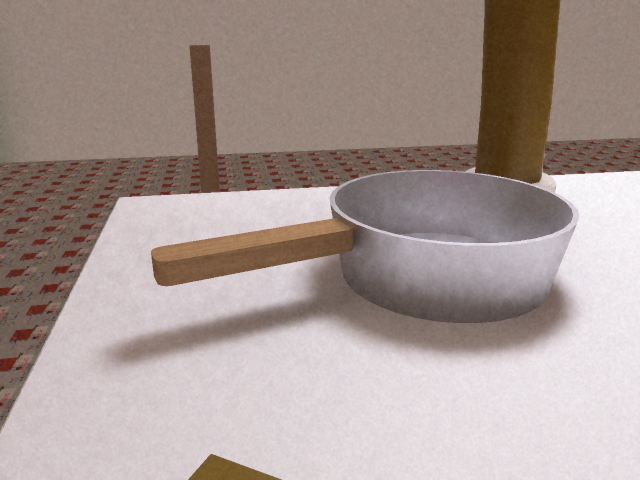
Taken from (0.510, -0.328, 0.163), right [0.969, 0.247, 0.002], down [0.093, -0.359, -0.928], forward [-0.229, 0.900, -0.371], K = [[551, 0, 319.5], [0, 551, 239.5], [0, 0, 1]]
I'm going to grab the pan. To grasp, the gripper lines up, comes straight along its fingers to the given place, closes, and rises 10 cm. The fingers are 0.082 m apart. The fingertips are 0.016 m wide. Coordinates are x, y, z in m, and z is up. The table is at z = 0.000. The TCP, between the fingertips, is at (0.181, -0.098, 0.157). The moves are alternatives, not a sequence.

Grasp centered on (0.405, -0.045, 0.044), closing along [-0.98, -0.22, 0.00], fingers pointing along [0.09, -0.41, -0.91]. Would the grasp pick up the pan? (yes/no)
no

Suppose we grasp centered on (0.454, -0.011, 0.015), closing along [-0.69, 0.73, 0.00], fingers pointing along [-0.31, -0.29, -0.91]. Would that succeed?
No.

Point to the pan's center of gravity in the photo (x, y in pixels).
(436, 249)
